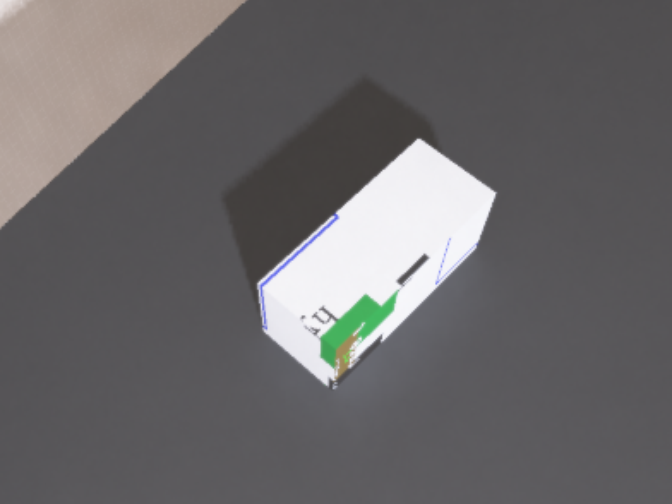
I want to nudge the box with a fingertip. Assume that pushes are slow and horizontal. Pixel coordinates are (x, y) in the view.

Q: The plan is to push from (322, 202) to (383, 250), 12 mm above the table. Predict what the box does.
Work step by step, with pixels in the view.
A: In the view, it goes mostly right.
The center of mass is at (376, 264). Projected to the push's height, it's at (374, 275).
The push's line passes above the center of mass.
Pushing right, above the center of mass, turns it clockwise.
Answer: It slides, and turns clockwise by about 25° (seen from above).
